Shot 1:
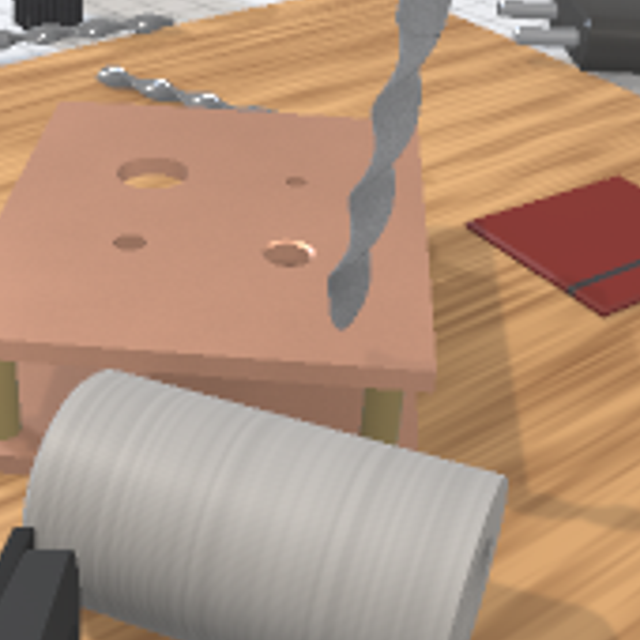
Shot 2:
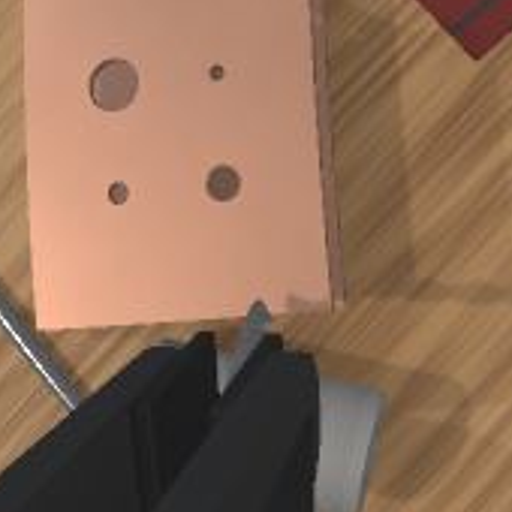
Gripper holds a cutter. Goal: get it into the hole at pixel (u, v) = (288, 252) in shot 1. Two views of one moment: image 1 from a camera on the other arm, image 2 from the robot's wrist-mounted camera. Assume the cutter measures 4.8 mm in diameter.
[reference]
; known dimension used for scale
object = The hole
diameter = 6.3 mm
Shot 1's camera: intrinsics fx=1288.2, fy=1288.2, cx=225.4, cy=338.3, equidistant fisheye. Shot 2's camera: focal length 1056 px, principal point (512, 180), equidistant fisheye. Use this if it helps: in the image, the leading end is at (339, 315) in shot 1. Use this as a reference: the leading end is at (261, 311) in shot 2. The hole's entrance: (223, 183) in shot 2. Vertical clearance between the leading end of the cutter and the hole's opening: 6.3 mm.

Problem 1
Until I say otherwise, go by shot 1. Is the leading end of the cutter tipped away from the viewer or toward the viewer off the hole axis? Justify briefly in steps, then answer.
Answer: If it were straight, the cutter would be seen about 58° from end-on
It's seen about 47° from end-on
Its back end leans 58 - 47 = 11° toward the viewer, so its leading end points away from the viewer
Answer: Away
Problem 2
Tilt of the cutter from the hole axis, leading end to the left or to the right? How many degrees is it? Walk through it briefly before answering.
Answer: Leading end at (339, 315)
30 mm back along its center line: (397, 105)
If it were straight, that would be at (358, 71)
The difference has a component of 39.1 px to the right
At about 9.82 px/mm, that's 39.1 / 9.82 = 4.0 mm
Its back end leans asin(4.0 / 30) = 8° that way, so its leading end points to the left
Answer: 8 degrees left
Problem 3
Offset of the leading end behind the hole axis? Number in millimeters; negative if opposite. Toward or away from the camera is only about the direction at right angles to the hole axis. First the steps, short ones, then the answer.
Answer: Shot 1: leading end at (339, 315), hole at (288, 252)
Shot 2: leading end at (261, 311), hole at (223, 183)
Let g be the gap along the axis, d the offset away from shot 1's camera, and s the offset to the right in shot 1
s ≈ 6.8 mm
In shot 1 it looks -6.8 mm out along the axis: 0.87 g + 0.5 d - 0.01 s = -6.8
In shot 2 it looks 19.6 mm across the axis (down is positive): -0.91 d - 0.41 s = 19.6
Solving: g = 6.4 mm, d = -24.6 mm
Answer: -24.6
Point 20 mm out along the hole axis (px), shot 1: (295, 116)
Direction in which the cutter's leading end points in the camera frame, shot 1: [-0.14, 0.69, 0.71]
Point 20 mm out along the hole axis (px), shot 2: (194, 172)
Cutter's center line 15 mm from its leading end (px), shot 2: (256, 331)
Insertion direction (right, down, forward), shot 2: [-0.02, 0.09, 1.00]
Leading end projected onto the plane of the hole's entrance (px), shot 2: (268, 310)
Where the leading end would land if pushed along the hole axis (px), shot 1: (335, 360)
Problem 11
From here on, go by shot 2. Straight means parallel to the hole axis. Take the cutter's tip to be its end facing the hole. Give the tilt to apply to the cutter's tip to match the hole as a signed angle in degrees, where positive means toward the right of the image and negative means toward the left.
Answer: +9°
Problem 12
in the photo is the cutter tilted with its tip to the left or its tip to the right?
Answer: left
